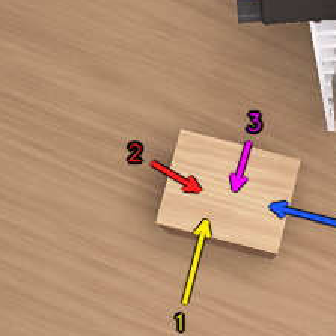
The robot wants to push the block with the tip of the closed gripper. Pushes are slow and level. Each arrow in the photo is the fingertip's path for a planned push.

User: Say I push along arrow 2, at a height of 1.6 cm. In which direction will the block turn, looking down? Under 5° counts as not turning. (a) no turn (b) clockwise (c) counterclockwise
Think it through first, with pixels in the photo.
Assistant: The push goes from (153, 163) to (198, 189).
In the photo, it goes mostly right.
The center of mass is at (229, 199). Projected to the push's height, it's at (230, 203).
The push's line passes through the center of mass.
Pushing right, through the center of mass, slides it with almost no turn.
Answer: a
